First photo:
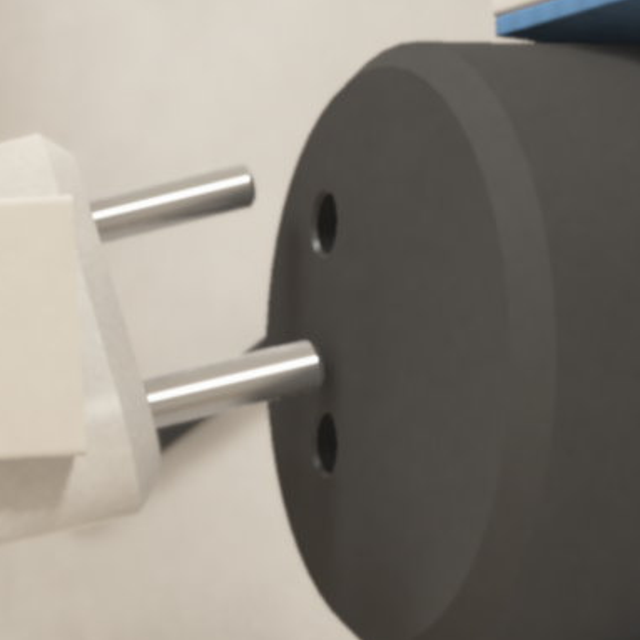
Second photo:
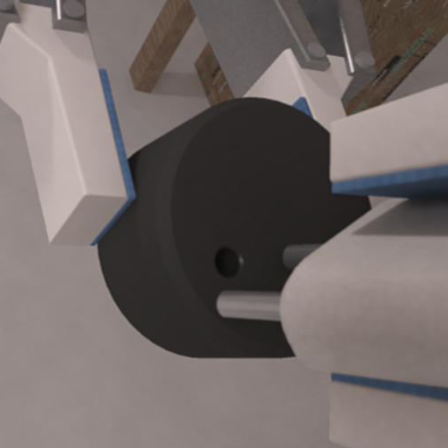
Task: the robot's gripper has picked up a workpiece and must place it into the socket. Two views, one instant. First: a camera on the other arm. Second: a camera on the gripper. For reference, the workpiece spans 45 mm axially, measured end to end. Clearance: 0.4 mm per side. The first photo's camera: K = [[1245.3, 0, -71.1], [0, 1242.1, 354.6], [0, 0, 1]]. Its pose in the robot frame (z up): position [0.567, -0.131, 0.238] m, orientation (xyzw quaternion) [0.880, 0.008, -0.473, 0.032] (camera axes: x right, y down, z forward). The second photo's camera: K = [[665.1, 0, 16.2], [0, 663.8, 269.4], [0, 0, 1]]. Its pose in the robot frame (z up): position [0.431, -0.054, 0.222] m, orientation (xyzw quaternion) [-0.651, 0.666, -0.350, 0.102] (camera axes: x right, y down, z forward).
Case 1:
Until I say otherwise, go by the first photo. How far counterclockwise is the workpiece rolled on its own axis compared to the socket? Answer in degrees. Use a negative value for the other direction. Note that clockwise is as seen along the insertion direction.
27
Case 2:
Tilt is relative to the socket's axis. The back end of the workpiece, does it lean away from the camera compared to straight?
Yes
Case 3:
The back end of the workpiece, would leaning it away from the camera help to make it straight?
No
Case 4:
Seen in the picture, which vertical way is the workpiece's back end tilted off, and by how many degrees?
Down, 14°
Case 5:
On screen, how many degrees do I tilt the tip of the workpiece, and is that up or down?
14°, down
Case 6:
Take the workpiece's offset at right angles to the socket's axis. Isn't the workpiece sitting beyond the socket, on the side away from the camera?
Yes
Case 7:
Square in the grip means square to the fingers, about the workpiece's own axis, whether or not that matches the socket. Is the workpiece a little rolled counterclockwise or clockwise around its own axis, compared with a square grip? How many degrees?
Counterclockwise, 25°
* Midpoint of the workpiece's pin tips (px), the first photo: (282, 269)
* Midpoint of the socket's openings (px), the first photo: (323, 333)
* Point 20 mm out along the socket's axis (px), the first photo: (94, 332)
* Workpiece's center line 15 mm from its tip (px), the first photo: (117, 309)
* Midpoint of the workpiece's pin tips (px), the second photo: (257, 279)
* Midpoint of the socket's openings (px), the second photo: (273, 263)
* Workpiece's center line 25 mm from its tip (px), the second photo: (406, 280)
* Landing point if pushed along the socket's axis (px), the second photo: (248, 281)
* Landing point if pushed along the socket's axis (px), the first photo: (309, 270)
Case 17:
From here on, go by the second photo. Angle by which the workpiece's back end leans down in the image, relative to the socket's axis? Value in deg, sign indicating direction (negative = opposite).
9
